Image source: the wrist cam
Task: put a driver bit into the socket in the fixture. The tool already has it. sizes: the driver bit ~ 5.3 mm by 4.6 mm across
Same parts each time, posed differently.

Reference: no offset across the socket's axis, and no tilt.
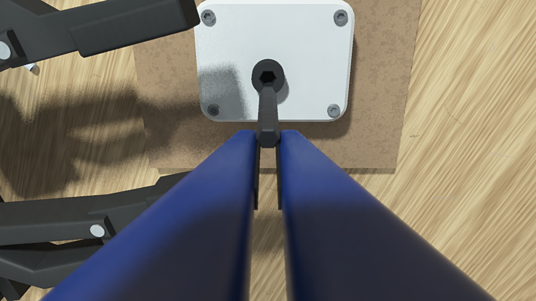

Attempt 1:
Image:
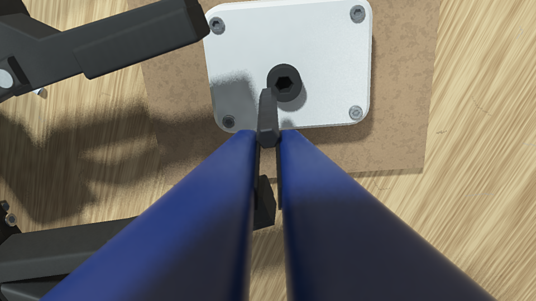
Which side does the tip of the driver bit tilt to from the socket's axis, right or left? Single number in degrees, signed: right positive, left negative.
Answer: 0.0
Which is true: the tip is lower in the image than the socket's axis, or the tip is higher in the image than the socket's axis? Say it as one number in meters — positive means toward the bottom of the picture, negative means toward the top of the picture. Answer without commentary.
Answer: 0.000
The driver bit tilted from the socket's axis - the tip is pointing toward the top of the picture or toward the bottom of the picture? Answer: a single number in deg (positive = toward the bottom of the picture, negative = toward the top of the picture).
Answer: 0.1
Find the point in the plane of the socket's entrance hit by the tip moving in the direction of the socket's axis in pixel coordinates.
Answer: (267, 85)
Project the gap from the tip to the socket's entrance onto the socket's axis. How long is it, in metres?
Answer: Can't tell exactly when looking along the axis: about 0.002 to 0.016 m. A look from the side would settle it.

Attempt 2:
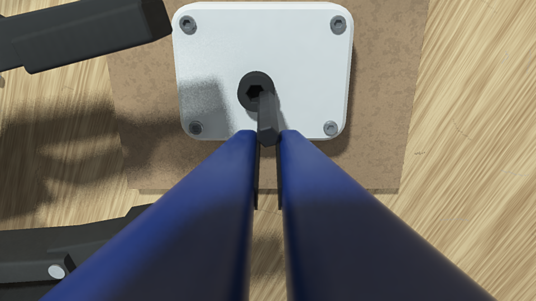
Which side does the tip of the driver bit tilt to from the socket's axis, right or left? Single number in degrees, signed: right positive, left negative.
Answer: -0.8
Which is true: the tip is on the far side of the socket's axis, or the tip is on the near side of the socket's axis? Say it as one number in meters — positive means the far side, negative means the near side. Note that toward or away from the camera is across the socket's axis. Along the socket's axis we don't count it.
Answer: 0.000
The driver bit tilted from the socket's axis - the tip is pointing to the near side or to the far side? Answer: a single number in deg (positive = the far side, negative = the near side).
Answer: 1.9
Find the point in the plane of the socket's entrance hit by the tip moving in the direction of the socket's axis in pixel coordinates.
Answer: (265, 95)
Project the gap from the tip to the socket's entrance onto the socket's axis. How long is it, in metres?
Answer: 0.002 m

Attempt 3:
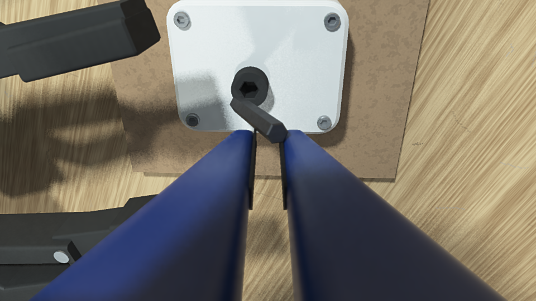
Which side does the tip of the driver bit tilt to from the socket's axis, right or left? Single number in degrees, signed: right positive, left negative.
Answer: -17.4
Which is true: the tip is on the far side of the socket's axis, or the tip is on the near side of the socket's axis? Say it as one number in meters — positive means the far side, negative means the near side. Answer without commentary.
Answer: 0.003
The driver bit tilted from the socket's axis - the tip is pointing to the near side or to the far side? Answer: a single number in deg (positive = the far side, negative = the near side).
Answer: 16.9
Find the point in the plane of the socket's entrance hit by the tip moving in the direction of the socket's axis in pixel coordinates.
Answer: (239, 96)
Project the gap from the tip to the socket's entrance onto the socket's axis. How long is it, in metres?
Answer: 0.006 m

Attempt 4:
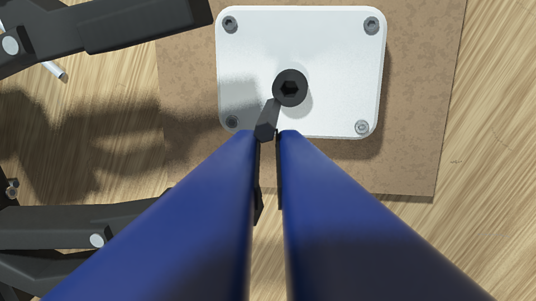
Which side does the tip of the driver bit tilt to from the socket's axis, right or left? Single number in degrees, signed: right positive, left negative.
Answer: -2.7
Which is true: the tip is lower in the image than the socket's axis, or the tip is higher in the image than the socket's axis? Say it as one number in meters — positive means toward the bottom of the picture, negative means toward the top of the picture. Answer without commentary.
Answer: 0.003
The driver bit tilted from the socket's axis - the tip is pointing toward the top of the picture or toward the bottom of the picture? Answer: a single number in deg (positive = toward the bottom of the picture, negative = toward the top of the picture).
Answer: 3.4
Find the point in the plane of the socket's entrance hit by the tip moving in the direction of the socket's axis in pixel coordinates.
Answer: (276, 98)
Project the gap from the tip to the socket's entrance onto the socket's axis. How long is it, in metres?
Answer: Can't tell exactly when looking along the axis: about 0.000 to 0.014 m. A look from the side would settle it.

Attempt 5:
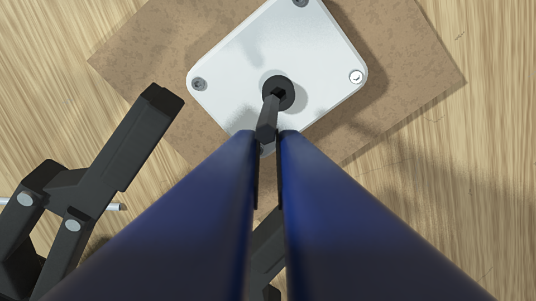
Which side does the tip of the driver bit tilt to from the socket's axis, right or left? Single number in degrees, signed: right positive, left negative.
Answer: 2.5
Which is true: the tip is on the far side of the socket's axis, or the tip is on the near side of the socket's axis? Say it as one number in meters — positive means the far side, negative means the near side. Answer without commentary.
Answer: -0.003
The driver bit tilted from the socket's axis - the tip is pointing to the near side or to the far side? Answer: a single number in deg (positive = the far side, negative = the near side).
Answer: 5.8
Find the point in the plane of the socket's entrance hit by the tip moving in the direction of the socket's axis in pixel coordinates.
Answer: (271, 88)
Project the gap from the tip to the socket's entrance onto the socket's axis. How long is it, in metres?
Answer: 0.016 m

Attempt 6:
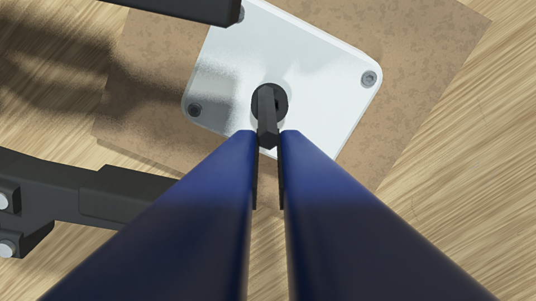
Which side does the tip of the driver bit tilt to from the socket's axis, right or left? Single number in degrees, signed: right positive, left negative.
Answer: -1.2
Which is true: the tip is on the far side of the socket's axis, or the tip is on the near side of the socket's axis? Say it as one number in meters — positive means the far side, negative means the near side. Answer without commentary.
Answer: -0.004
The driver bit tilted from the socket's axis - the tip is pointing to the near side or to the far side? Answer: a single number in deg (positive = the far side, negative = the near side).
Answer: -1.1
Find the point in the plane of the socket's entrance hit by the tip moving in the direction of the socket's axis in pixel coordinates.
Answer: (265, 92)
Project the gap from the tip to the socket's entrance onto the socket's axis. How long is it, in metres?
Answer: 0.000 m

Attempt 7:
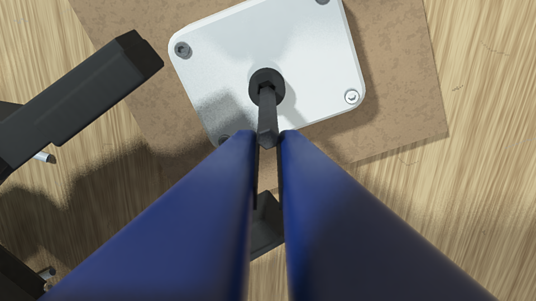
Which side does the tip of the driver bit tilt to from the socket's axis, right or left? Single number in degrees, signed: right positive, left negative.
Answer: -0.3
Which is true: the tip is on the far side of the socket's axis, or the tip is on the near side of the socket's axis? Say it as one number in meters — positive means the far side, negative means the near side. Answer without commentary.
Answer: 0.000
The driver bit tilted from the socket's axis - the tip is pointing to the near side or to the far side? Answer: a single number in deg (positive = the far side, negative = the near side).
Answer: 0.1
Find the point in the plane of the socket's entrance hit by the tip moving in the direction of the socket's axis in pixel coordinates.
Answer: (266, 90)
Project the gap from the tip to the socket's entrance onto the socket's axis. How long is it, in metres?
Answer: 0.004 m
